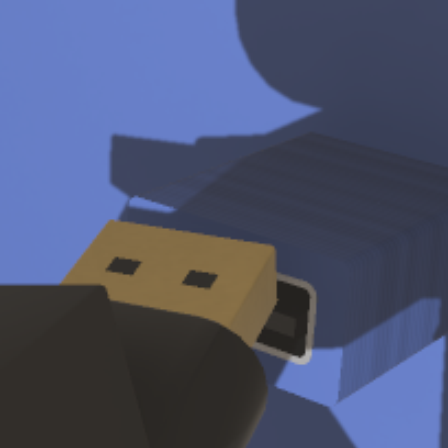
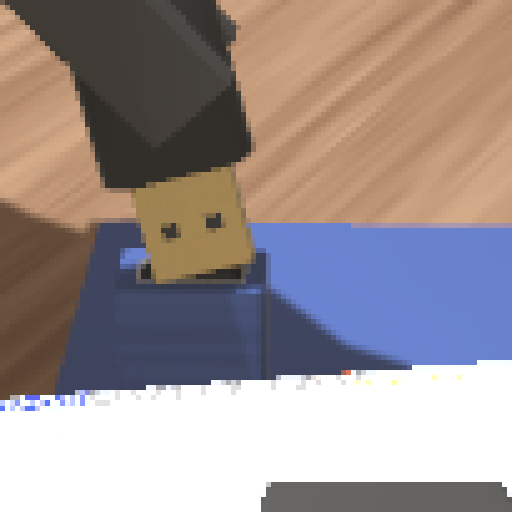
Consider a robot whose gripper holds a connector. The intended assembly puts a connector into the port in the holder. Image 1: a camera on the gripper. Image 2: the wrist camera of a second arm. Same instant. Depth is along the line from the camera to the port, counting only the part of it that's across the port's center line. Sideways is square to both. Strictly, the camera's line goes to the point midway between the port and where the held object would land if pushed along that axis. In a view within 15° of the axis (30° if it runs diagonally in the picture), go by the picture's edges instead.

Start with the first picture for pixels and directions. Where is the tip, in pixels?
(192, 259)
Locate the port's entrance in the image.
(228, 297)
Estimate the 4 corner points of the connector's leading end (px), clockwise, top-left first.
(108, 217), (276, 244), (278, 303), (112, 273)
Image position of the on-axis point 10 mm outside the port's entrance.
(145, 337)
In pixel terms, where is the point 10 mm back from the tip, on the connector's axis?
(139, 338)
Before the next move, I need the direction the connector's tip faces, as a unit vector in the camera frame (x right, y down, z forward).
[0.45, -0.32, 0.84]
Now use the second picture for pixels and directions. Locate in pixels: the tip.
(206, 267)
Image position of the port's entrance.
(192, 270)
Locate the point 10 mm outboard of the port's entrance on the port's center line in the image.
(189, 195)
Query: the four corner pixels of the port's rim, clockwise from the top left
(143, 260), (244, 261), (242, 281), (138, 280)
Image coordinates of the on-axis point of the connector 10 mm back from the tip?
(184, 187)
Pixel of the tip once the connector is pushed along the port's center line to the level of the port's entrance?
(206, 282)
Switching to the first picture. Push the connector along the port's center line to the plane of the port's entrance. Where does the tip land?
(207, 252)
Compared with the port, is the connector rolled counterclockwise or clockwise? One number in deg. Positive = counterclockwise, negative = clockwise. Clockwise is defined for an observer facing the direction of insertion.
2
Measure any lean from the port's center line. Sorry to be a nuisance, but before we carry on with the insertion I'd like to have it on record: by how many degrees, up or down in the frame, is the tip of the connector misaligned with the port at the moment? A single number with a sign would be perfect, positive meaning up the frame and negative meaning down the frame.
+18°
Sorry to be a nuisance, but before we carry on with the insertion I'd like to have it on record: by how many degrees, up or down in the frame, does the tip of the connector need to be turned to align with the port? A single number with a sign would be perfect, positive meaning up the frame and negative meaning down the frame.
-18°
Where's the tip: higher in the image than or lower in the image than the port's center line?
Higher
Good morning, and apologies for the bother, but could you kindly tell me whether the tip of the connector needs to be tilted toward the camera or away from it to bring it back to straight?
Toward
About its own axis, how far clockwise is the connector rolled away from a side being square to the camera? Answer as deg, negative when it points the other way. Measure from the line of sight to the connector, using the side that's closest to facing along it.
-31
